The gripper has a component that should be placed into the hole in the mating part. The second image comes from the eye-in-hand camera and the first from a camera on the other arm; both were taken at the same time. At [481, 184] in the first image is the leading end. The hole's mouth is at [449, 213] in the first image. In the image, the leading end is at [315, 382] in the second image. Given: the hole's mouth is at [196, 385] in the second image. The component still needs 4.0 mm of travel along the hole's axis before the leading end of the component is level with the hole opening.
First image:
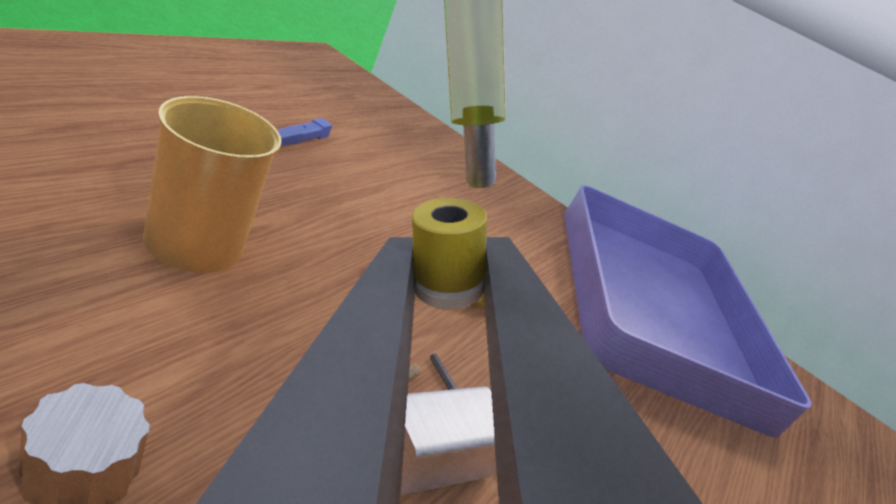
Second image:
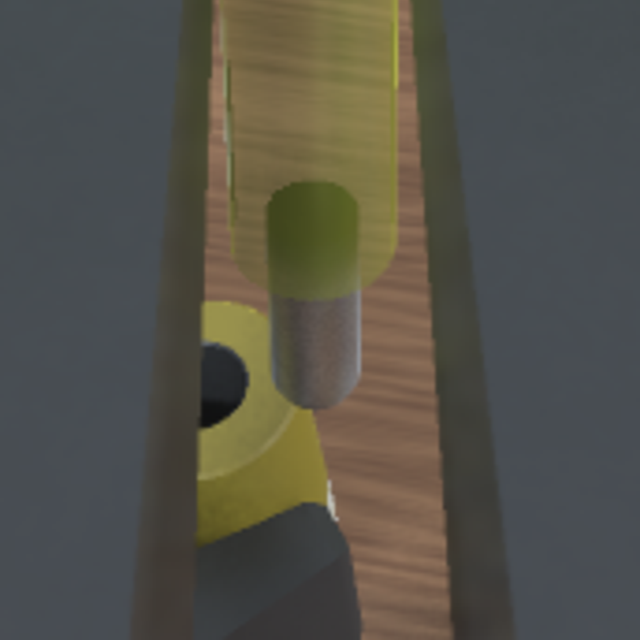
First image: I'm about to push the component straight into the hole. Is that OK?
No. Swing the component's back end 4 degrees right and 10 degrees to the near side, pivoting on its leading end. Move the component 7.8 mm left and 8.6 mm to the near side. Then slide it straight in.
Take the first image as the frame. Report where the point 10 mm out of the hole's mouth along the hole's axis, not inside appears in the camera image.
[449, 176]
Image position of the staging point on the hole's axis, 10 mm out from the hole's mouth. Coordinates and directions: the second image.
[176, 314]
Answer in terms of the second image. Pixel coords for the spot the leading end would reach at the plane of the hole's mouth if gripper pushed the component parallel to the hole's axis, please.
[322, 409]
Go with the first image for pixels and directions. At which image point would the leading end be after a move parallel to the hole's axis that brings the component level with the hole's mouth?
[480, 198]
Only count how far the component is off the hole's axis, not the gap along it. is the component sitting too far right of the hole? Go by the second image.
yes
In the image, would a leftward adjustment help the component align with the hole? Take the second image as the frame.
Yes
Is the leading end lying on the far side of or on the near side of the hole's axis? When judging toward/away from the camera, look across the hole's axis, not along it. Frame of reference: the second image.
Near side
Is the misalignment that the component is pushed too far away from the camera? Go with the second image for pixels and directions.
No
